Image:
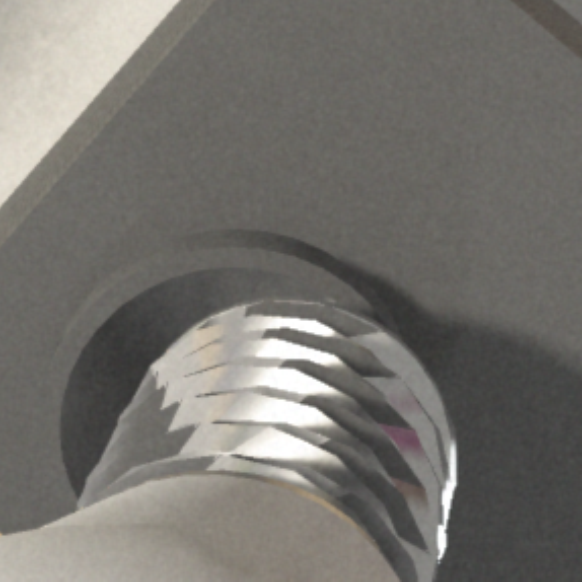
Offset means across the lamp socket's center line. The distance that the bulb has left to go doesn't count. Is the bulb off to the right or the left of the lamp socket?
It's off to the right.
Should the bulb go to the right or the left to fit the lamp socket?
It should go to the left.
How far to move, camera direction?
1 mm away from the camera.
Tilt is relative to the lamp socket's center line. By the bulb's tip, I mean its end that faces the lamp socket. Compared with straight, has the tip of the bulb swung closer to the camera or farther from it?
closer
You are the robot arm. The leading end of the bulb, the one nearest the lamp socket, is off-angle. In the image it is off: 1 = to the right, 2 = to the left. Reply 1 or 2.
1
